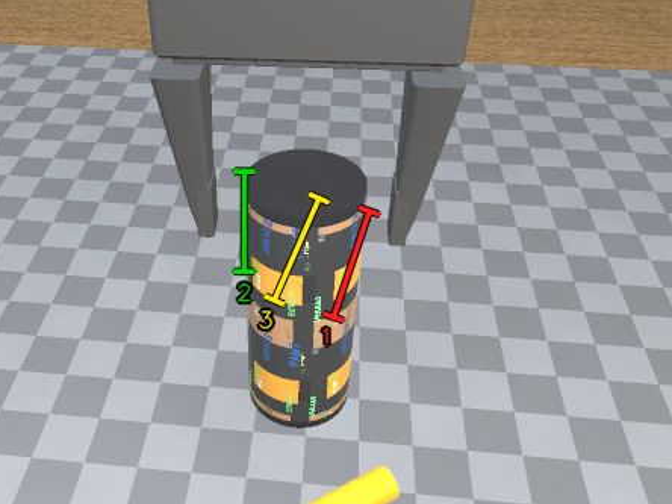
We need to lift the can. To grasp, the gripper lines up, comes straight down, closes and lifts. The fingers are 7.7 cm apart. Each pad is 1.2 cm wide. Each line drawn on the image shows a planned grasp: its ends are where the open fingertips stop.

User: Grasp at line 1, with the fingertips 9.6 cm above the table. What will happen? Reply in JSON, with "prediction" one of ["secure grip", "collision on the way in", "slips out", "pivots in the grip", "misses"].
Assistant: {"prediction": "slips out"}
